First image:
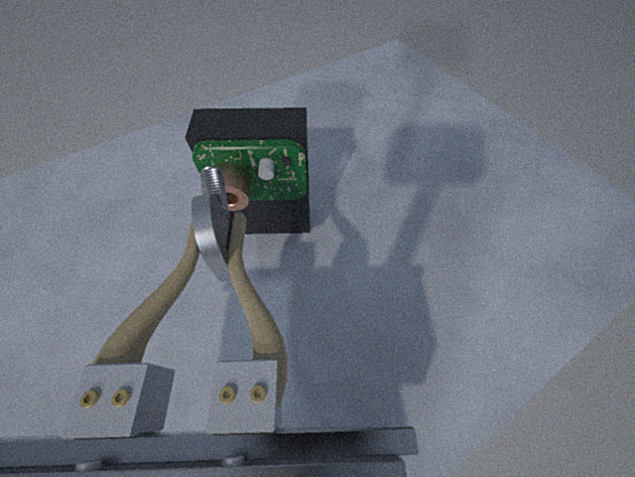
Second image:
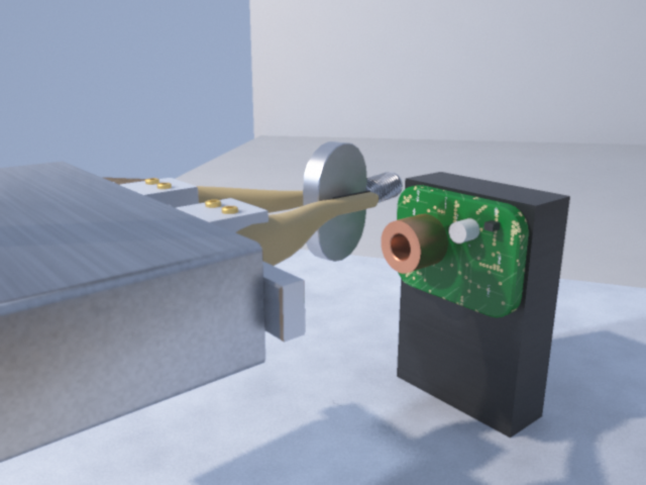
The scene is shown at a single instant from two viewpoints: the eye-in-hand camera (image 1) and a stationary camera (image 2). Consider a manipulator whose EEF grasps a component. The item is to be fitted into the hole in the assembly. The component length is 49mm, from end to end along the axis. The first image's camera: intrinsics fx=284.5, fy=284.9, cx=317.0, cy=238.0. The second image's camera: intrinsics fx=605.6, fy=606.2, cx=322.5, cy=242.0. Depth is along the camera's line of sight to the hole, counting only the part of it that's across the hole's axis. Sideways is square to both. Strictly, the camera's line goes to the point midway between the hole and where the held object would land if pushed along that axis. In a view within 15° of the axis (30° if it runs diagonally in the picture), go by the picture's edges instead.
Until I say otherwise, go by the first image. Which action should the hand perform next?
Swing the component's back end 12° left and 5° away from the camera, pivoting on its tip. Move the component 10 mm right and 24 mm away from the camera. Then push it straight in.
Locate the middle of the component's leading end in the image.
(212, 174)
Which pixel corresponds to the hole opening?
(228, 199)
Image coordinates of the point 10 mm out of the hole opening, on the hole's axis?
(226, 214)
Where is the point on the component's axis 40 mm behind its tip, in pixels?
(219, 251)
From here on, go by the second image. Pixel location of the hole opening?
(399, 247)
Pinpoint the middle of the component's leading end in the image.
(391, 184)
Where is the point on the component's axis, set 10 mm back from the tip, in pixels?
(377, 189)
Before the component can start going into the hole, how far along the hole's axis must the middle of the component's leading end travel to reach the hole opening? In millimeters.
6 mm
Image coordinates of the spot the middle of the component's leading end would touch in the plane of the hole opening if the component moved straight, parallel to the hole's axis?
(403, 182)
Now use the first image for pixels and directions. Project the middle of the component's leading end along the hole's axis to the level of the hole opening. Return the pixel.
(214, 163)
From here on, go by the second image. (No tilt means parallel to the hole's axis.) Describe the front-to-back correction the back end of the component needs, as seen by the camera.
Leaning away from the camera
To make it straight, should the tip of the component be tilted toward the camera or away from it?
The tip should be tilted 12° toward the camera.
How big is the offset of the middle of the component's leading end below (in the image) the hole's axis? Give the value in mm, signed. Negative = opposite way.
-24
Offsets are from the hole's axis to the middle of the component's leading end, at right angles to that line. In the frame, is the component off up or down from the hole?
up
